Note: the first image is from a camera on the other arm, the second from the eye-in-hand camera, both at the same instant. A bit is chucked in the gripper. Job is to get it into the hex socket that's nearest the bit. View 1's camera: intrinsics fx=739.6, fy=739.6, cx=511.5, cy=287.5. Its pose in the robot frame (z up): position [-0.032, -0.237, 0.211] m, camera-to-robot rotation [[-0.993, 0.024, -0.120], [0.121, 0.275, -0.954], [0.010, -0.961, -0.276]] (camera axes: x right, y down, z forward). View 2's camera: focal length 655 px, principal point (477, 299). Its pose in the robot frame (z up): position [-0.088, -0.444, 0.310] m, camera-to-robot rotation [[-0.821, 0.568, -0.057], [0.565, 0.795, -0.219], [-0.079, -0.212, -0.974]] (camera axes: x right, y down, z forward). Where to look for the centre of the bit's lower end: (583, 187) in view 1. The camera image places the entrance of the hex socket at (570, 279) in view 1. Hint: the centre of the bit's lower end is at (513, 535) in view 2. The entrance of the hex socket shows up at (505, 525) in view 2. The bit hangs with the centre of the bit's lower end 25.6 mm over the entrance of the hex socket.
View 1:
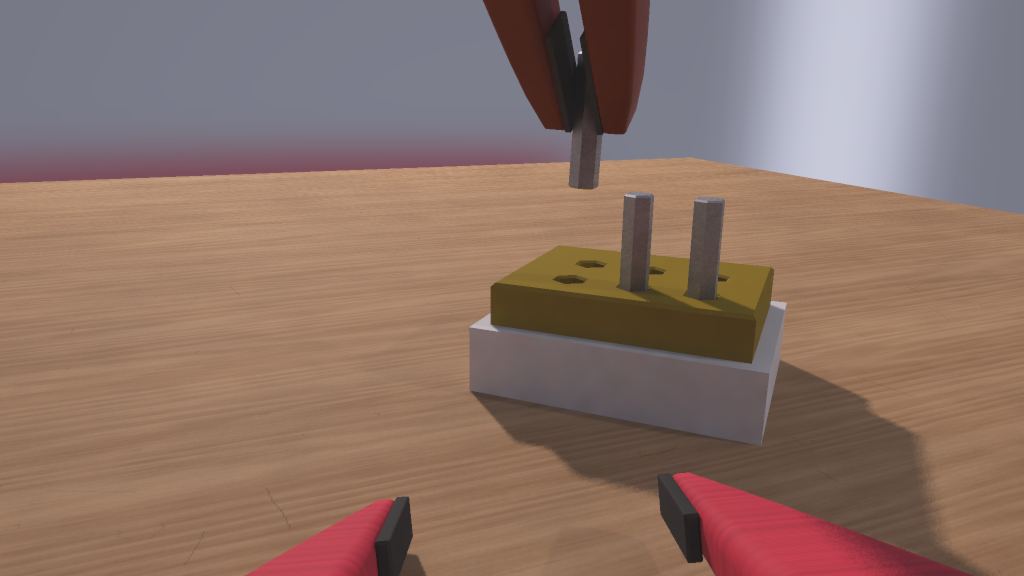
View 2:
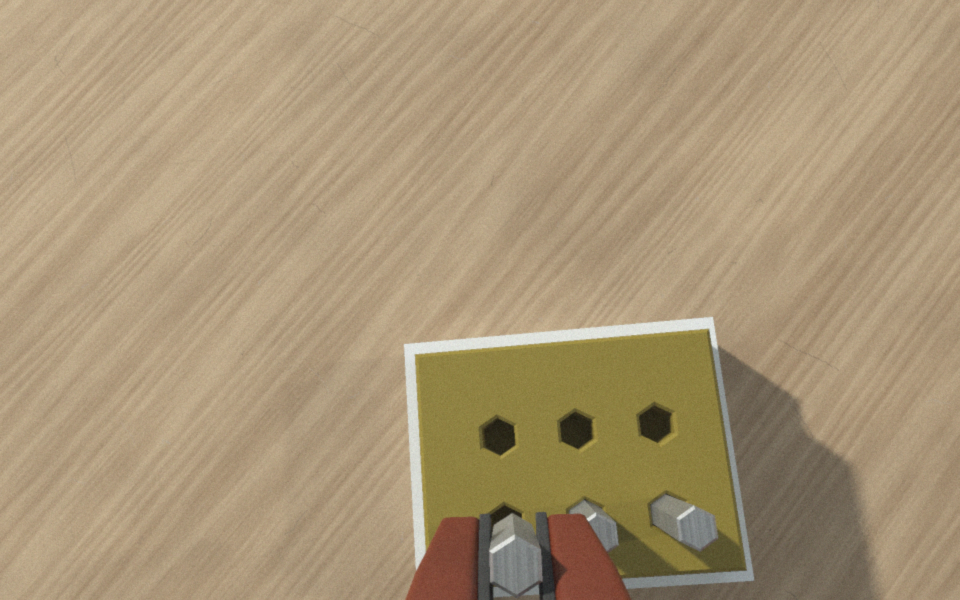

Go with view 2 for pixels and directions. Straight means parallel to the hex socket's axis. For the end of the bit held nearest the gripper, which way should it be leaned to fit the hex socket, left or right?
left
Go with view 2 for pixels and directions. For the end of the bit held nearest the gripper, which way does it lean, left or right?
right
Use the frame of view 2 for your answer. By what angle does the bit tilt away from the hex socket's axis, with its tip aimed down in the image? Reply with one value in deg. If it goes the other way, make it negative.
1
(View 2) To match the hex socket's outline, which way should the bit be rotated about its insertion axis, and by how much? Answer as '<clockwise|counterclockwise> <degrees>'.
counterclockwise 3
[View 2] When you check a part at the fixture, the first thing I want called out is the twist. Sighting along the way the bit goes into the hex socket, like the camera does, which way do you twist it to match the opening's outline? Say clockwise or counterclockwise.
counterclockwise
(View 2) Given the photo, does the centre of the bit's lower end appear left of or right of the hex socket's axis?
Right
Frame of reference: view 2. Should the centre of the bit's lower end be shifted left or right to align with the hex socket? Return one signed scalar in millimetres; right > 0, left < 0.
-2.3
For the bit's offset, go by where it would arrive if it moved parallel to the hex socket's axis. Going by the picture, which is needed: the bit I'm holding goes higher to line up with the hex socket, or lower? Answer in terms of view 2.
lower
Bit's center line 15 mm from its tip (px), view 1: (587, 130)
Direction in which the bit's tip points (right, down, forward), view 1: [-0.05, 0.96, 0.27]
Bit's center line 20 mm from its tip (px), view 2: (514, 551)
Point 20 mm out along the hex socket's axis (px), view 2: (502, 538)
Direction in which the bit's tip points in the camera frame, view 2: [0.04, 0.23, 0.97]
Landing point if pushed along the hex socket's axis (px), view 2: (516, 519)
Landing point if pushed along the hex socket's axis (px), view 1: (579, 279)
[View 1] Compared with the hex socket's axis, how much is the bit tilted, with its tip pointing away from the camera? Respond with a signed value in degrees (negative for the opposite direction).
0
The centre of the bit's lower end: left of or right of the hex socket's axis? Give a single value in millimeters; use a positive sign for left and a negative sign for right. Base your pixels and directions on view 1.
-2.6
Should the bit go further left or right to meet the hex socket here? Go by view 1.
left
